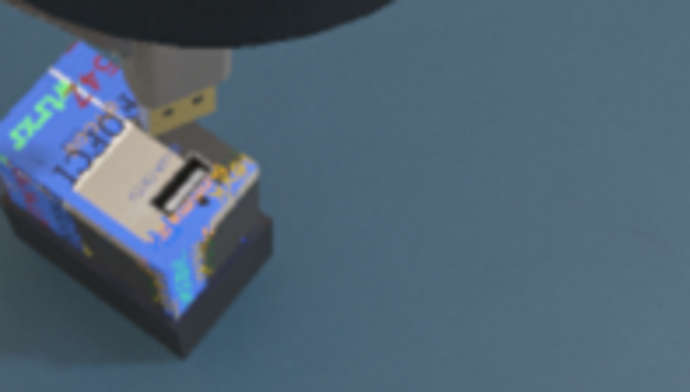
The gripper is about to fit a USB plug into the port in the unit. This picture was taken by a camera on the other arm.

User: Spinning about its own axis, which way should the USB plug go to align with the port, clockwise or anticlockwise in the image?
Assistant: It should go anticlockwise.
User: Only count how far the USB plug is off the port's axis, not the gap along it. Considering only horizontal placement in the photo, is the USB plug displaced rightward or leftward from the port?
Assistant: It's displaced rightward.
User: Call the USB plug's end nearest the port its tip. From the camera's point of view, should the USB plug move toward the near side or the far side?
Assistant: Toward the near side.
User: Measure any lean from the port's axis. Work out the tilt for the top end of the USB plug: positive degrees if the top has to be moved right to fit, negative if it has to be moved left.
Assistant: -4.6°
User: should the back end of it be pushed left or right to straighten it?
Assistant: left
